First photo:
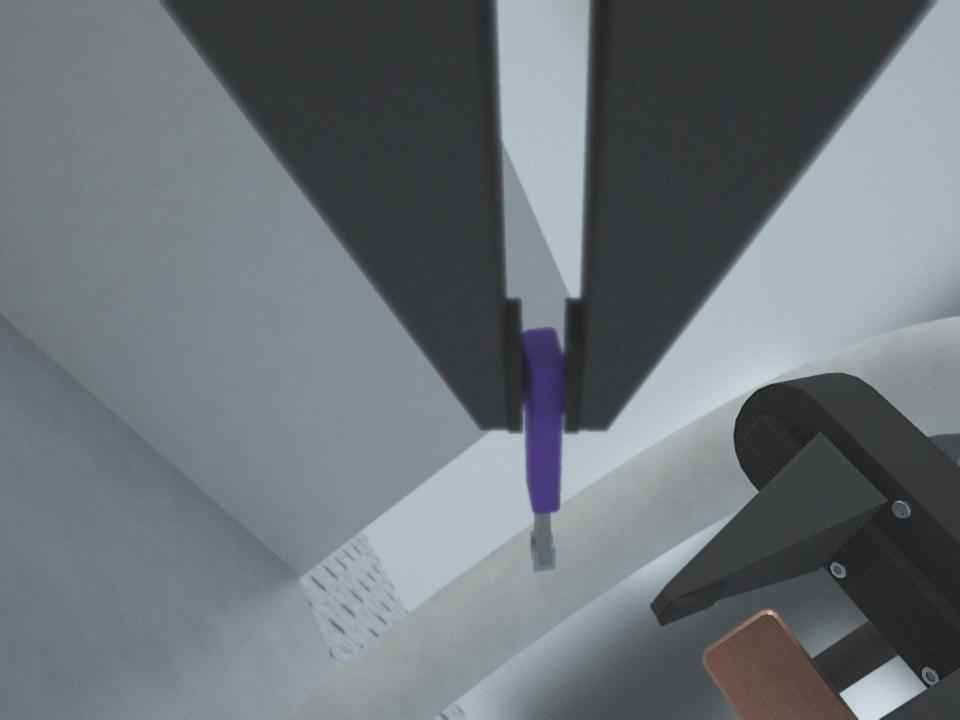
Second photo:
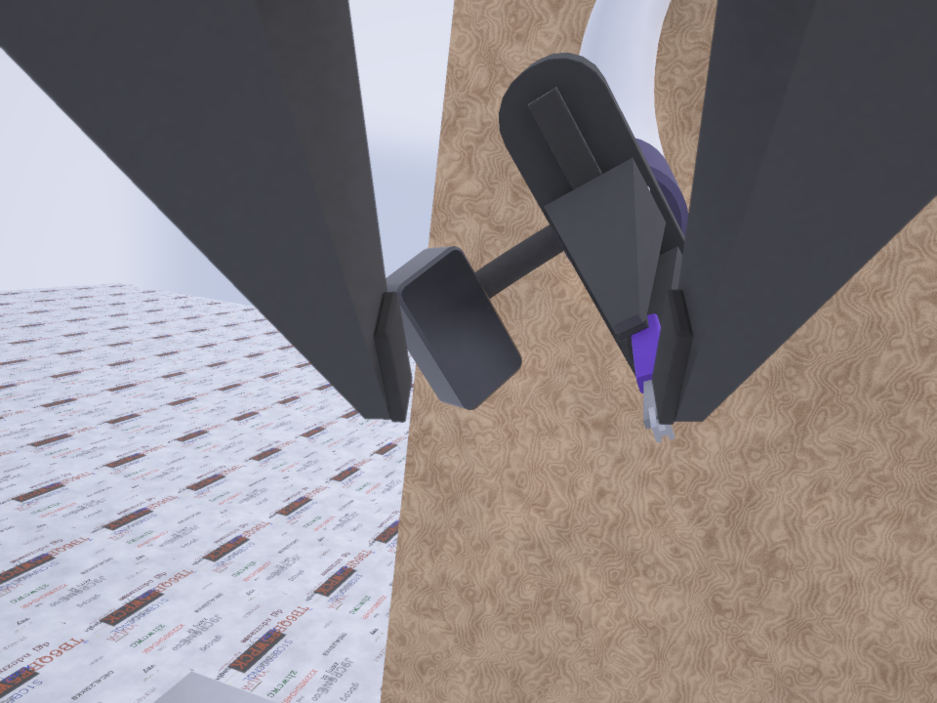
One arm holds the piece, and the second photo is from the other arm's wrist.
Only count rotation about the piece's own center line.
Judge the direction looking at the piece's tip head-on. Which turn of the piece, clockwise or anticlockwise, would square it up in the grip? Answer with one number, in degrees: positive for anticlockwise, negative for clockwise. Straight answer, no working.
10
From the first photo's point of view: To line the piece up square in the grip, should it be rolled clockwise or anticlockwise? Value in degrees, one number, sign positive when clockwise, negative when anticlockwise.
10
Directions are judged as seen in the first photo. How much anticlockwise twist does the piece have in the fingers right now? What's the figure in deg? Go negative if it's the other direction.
10
